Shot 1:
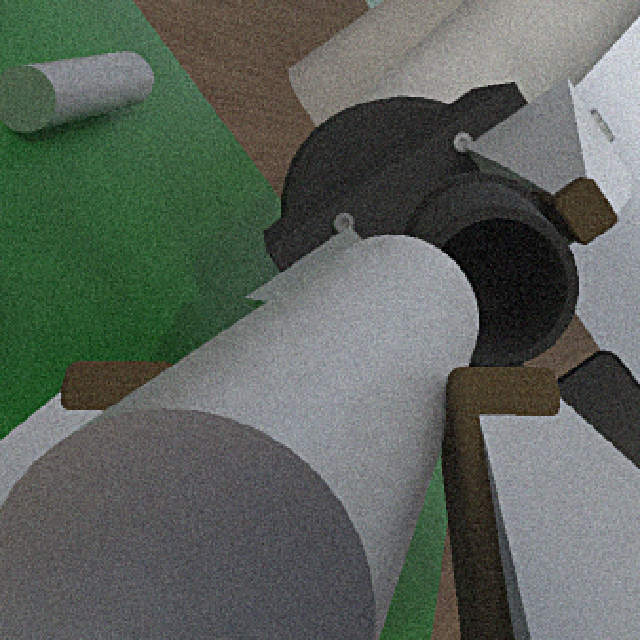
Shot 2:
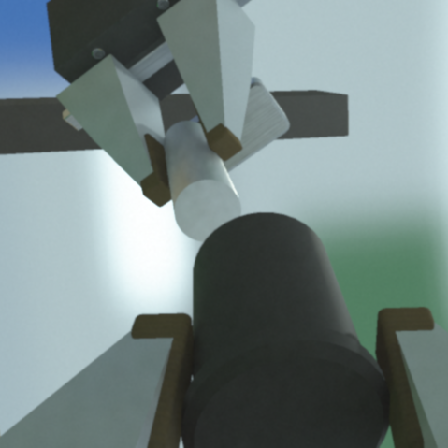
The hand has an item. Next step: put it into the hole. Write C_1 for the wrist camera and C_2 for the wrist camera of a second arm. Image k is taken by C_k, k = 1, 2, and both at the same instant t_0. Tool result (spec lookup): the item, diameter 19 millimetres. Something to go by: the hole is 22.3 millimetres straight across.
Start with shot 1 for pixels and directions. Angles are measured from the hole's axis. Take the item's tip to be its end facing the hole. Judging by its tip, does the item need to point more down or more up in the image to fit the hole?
up
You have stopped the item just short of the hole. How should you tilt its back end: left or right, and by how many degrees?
Right, 7°
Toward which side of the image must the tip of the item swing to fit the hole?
Left
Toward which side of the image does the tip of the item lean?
Right
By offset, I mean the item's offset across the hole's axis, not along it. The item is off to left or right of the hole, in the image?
Left
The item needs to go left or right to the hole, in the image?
Right
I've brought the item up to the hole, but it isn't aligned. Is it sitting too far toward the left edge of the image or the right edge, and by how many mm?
The left edge, 17.5 mm
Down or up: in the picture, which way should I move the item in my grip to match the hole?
down
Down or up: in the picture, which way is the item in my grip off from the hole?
up
